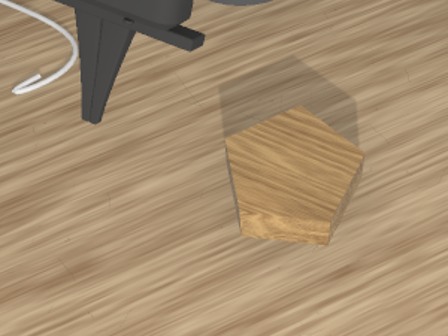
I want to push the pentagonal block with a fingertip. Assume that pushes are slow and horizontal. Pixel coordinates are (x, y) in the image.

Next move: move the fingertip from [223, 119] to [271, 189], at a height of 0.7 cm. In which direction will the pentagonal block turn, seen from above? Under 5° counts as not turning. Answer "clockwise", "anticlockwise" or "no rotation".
anticlockwise
